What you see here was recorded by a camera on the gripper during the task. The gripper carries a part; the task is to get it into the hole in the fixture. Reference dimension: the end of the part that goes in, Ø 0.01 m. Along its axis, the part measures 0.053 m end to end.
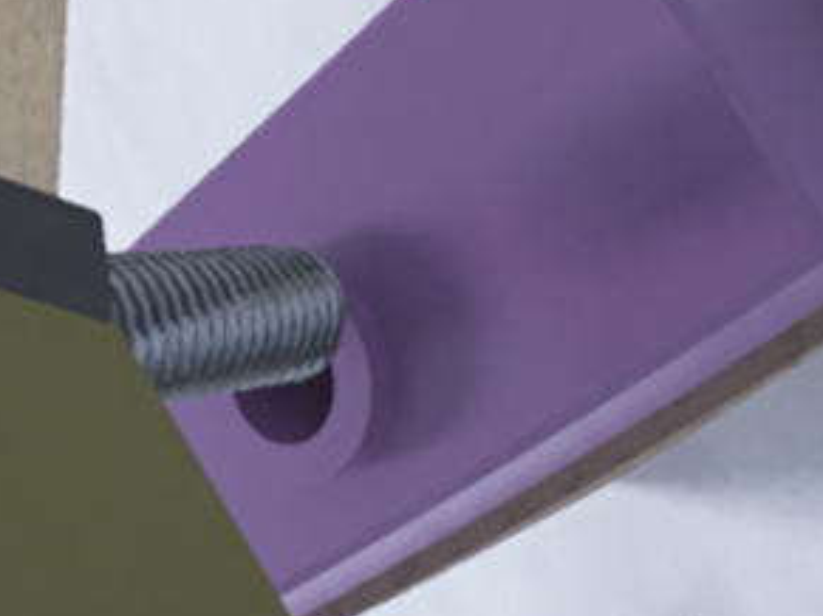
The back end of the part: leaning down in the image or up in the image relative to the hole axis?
up
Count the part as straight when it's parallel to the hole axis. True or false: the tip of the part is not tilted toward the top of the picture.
True
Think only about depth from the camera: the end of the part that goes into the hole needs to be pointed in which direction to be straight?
Toward the camera
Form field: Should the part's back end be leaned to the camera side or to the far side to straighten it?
The back end should be leaned 7° to the far side.
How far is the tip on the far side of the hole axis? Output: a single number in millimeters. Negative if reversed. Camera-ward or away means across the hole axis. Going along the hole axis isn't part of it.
-5.9
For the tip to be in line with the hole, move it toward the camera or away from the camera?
away
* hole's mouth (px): [280, 378]
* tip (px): [290, 312]
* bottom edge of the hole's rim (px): [296, 444]
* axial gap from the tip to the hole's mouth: 4.1 mm
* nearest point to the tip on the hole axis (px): [246, 387]
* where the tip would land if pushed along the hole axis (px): [324, 304]
